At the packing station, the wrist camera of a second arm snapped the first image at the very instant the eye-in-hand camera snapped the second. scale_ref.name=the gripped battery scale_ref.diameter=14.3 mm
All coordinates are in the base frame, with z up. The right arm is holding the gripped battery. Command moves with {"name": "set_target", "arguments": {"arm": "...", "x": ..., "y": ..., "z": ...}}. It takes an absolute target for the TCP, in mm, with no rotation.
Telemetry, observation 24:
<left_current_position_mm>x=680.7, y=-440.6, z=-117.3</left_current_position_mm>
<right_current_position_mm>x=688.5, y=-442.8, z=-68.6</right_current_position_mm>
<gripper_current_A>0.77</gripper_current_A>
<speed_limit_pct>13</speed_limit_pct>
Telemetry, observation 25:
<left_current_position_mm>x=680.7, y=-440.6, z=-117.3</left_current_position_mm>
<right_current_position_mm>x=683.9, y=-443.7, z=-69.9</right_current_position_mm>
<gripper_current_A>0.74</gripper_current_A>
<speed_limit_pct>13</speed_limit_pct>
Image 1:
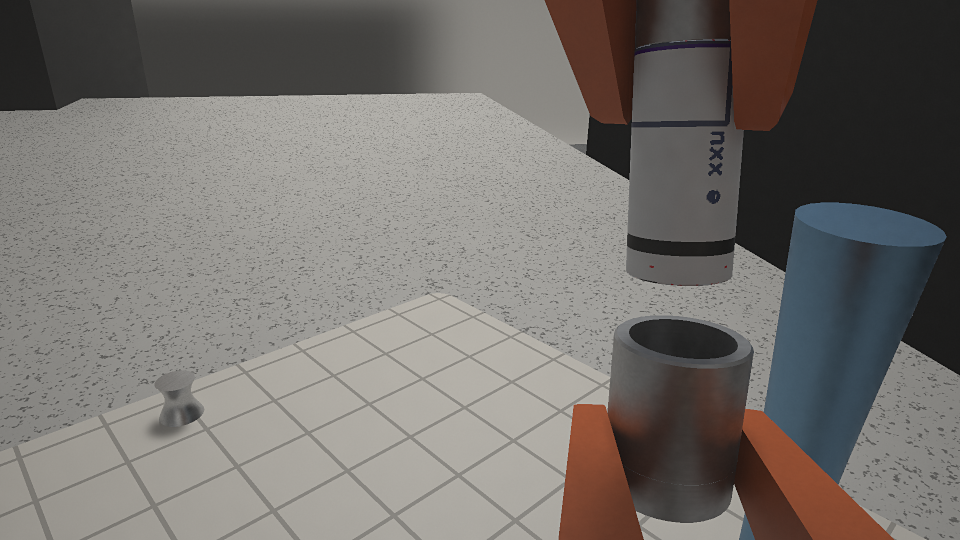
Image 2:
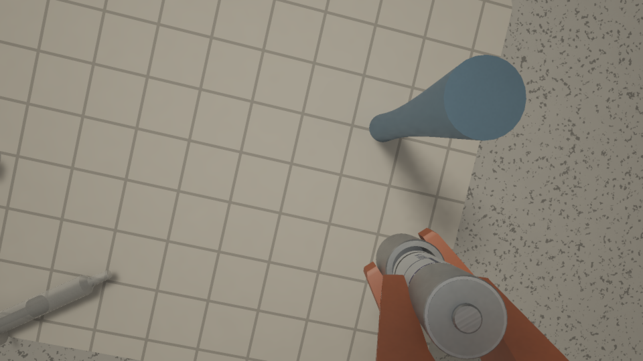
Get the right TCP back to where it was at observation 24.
{"name": "set_target", "arguments": {"arm": "right", "x": 688.5, "y": -442.8, "z": -68.6}}
